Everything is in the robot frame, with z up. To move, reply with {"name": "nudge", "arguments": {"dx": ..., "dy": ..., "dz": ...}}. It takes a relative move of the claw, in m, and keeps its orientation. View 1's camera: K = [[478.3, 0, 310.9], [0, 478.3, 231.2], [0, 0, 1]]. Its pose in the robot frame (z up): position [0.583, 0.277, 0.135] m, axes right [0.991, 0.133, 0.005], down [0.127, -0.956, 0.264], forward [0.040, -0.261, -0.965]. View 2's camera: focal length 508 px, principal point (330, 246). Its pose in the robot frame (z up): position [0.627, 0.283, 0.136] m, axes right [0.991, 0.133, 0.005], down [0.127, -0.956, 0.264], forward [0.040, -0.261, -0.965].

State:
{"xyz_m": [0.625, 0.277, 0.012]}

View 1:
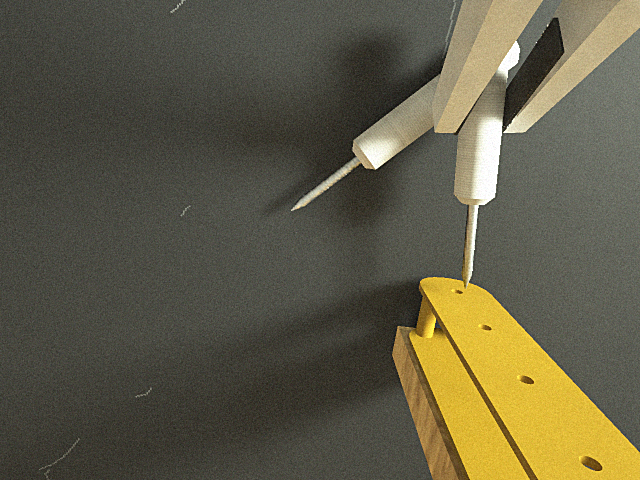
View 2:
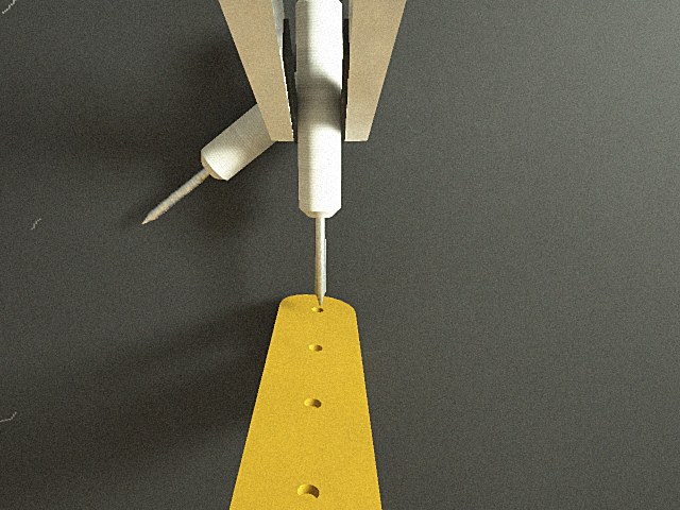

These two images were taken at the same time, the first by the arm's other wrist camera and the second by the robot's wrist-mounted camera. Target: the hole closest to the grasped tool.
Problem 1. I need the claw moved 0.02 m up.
{"name": "nudge", "arguments": {"dx": 0.000, "dy": 0.000, "dz": 0.020}}

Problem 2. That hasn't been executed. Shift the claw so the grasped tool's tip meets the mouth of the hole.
{"name": "nudge", "arguments": {"dx": 0.000, "dy": -0.003, "dz": -0.004}}
